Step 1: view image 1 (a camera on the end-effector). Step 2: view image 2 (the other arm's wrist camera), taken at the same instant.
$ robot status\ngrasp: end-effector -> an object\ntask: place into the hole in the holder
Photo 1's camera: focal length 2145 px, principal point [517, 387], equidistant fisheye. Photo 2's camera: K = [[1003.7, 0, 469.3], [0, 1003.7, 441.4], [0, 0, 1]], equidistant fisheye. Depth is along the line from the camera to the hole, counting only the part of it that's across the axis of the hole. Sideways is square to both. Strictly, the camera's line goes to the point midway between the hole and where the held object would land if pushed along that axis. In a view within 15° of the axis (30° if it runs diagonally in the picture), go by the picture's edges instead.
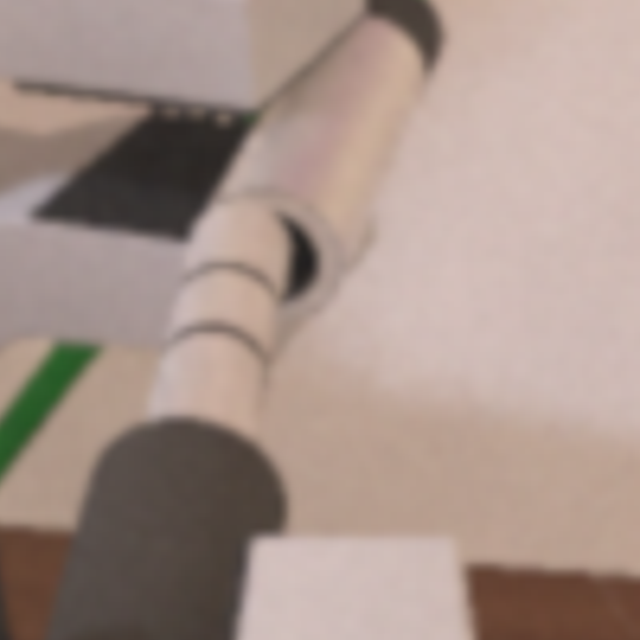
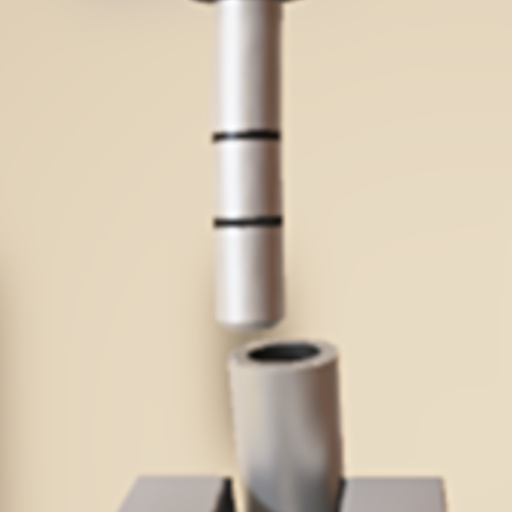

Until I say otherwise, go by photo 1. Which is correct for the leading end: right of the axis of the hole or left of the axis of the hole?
Left

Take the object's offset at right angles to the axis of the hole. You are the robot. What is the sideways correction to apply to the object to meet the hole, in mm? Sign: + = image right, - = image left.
+2.1 mm

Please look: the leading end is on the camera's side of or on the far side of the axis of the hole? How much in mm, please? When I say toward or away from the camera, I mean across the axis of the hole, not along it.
Camera's side, 1.9 mm

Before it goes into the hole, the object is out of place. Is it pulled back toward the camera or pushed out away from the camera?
Pulled back

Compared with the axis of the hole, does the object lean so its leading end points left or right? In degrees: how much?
Left, 7°

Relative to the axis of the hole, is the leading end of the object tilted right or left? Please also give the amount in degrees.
Left, 7°

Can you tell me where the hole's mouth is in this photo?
[269, 257]

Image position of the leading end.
[242, 239]

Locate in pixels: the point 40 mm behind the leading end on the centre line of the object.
[163, 617]

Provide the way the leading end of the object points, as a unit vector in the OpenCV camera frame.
[-0.01, -0.52, 0.85]

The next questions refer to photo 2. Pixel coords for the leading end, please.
[251, 327]

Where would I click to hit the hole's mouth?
[284, 353]

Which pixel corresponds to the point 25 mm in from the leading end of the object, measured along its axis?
[247, 49]

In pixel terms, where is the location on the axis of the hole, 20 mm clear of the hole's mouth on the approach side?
[273, 132]

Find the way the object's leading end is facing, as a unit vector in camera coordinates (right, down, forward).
[0.00, 0.97, 0.24]

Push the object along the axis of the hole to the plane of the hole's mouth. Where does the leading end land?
[253, 356]

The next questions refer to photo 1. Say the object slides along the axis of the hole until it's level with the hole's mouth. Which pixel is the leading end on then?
[252, 220]
